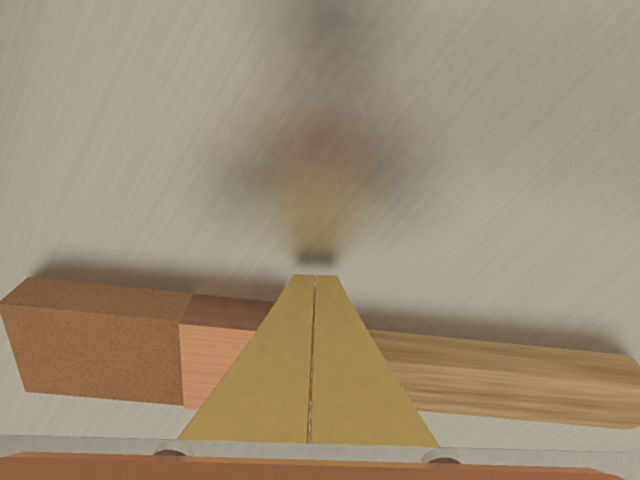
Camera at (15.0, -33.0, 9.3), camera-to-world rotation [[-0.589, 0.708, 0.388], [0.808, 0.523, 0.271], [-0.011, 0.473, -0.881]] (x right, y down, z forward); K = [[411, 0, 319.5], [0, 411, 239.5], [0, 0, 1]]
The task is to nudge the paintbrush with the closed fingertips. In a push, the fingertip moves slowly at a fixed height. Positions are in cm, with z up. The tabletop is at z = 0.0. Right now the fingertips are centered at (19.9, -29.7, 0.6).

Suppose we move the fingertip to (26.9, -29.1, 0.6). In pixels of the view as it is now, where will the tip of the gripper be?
(204, 433)

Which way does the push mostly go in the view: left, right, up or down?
down

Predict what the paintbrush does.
It slides, and turns counterclockwise by about 30° (seen from above).
